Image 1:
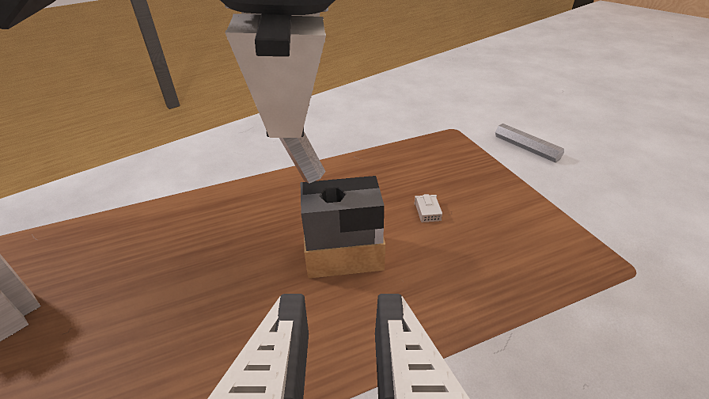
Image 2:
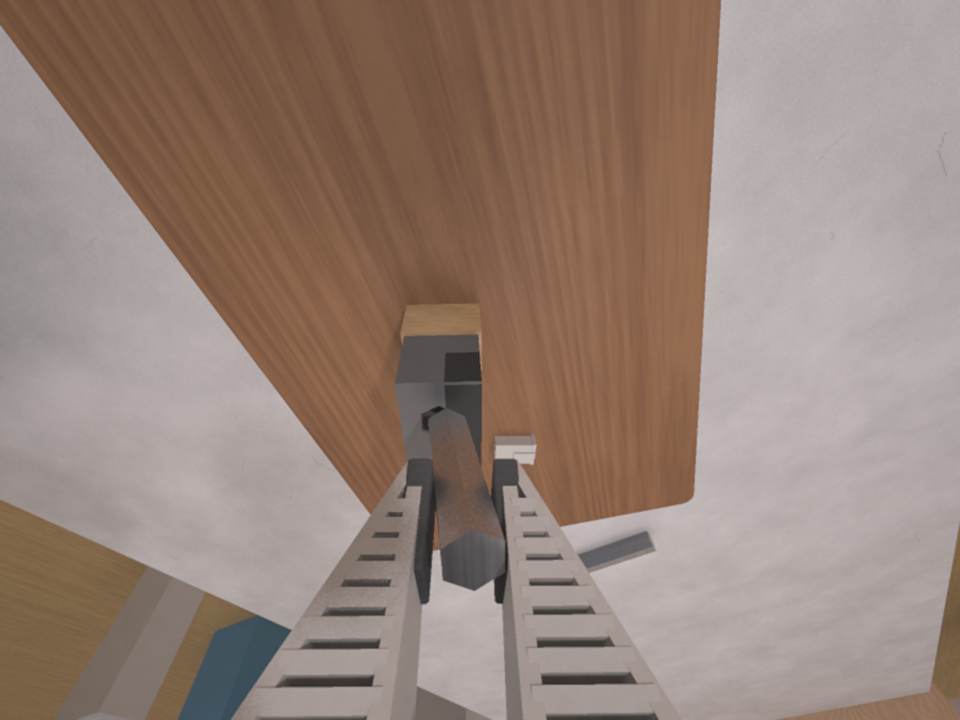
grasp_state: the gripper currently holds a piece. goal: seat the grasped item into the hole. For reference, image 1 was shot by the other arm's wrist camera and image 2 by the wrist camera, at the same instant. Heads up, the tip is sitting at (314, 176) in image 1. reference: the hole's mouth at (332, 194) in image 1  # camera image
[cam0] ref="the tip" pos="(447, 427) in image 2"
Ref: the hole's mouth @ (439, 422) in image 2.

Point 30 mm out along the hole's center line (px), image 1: (329, 152)
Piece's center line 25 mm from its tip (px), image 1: (294, 140)
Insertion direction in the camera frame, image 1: [0.02, 0.78, 0.62]
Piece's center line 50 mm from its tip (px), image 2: (465, 517)
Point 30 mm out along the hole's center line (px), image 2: (436, 488)
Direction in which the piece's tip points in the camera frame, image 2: [-0.15, -0.25, 0.96]
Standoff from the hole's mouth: 0.0125 m
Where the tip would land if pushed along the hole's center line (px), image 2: (447, 402)
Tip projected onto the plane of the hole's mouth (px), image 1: (316, 192)
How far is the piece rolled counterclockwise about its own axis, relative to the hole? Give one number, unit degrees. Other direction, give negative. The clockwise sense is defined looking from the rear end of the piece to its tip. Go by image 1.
-1
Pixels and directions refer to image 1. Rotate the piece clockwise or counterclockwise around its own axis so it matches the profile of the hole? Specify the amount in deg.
Counterclockwise, 1°
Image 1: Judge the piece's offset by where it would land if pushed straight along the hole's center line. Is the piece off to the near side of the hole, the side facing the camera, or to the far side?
far
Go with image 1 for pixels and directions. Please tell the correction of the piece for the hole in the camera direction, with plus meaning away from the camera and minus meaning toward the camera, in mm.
-3.4 mm
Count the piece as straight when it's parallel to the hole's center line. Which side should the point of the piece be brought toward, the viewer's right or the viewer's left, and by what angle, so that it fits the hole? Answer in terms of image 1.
The viewer's left, 21°
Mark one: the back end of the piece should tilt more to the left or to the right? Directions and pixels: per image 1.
right
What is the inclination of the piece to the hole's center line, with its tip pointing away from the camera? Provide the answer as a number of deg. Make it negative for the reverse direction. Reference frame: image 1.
-7
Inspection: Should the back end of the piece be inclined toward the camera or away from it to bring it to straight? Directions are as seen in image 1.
The back end should be inclined 7° toward the camera.
